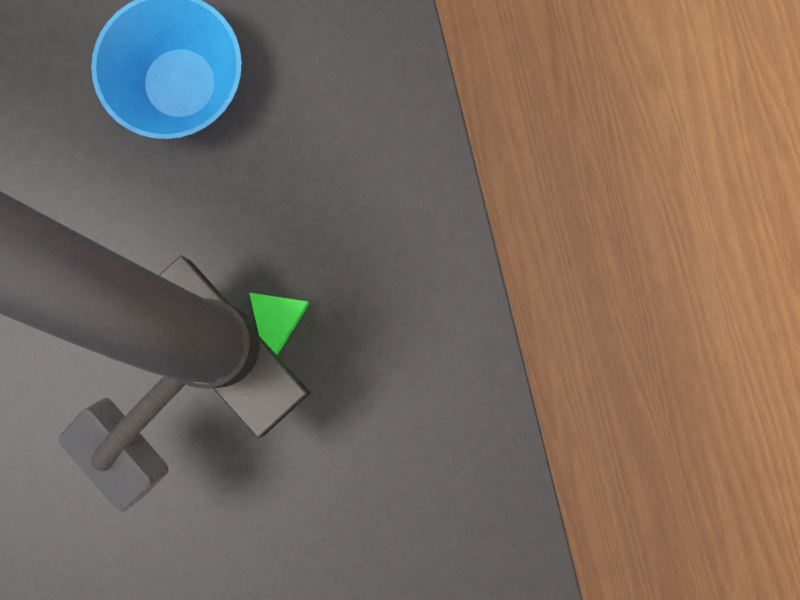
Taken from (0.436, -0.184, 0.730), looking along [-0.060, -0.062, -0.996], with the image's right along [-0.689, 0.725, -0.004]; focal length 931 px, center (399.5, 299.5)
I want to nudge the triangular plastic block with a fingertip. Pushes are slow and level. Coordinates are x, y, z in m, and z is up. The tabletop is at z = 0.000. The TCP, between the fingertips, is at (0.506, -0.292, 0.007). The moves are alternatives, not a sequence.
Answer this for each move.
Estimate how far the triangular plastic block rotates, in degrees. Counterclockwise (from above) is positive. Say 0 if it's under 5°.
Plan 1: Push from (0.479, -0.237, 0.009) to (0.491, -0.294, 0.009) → -56
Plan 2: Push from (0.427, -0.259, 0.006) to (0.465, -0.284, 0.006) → 31
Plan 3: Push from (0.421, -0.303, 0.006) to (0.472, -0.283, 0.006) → -41
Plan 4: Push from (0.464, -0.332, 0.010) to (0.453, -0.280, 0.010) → -17
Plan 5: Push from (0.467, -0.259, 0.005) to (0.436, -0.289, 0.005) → 24
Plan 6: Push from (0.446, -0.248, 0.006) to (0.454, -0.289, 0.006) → 37
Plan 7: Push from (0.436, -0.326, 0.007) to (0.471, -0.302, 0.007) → 21
